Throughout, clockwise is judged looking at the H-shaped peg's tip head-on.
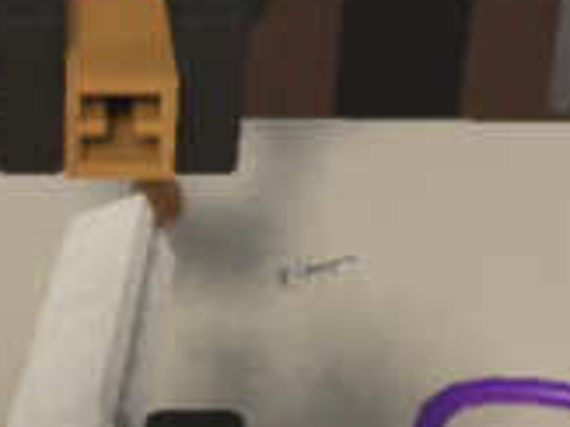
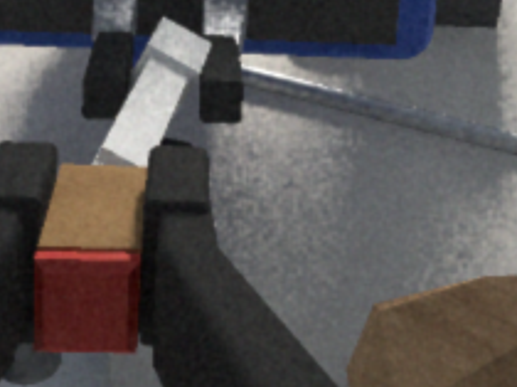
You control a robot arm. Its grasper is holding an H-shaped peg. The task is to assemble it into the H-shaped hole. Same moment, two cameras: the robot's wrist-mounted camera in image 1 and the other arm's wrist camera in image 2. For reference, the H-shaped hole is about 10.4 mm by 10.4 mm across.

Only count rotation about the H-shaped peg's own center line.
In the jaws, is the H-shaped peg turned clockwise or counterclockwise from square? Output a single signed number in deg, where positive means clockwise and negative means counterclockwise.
26
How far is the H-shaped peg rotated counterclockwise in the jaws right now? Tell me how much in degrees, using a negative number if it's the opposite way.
-26
